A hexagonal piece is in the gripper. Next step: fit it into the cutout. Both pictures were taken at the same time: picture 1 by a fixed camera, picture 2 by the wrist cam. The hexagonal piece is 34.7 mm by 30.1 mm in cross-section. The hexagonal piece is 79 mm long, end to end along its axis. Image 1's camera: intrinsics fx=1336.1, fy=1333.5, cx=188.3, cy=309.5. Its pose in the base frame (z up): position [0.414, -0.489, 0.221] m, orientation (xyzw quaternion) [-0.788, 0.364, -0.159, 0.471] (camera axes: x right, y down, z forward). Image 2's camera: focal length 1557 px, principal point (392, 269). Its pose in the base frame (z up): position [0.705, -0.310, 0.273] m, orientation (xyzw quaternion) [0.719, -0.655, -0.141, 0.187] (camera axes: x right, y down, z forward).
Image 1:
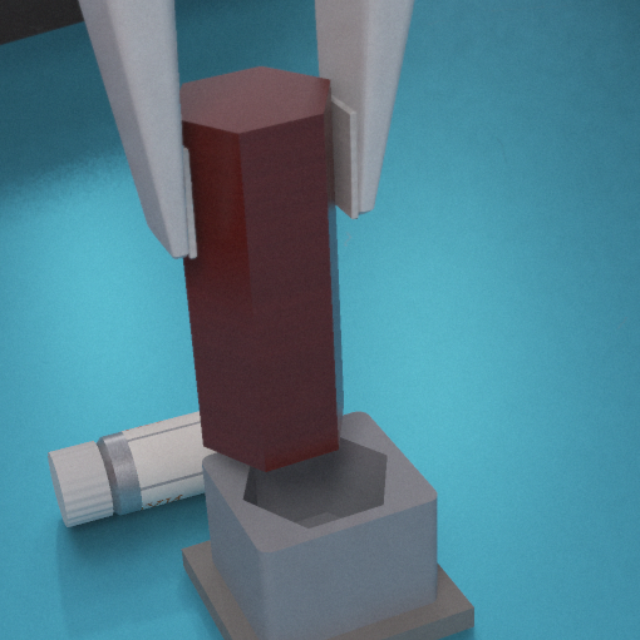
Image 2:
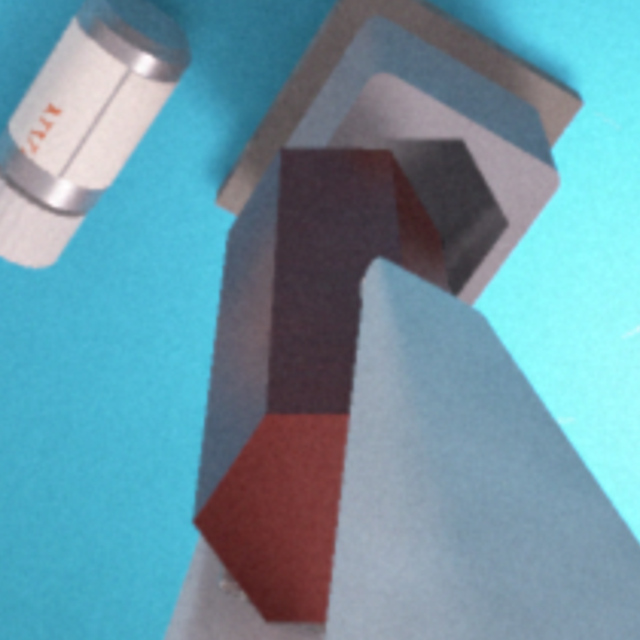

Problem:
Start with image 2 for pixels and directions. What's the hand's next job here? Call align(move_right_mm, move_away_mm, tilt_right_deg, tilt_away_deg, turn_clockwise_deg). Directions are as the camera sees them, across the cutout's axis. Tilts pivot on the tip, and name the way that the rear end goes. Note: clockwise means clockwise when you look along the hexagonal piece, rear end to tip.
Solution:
align(12.0, 2.9, 0, 0, 0)

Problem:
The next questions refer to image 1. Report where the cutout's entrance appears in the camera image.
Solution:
(316, 477)

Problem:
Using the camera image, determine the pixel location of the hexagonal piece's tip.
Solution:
(274, 424)

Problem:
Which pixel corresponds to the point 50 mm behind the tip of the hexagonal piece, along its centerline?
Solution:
(260, 228)

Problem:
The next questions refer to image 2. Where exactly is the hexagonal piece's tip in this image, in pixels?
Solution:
(334, 233)

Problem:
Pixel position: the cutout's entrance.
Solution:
(405, 222)

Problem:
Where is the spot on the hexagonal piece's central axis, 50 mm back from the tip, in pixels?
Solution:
(337, 394)

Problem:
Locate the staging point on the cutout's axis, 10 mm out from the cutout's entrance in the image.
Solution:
(408, 248)

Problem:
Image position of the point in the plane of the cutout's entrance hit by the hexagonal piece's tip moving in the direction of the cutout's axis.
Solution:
(333, 211)

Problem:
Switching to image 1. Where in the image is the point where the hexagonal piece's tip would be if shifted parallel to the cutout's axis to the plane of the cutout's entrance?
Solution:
(276, 455)
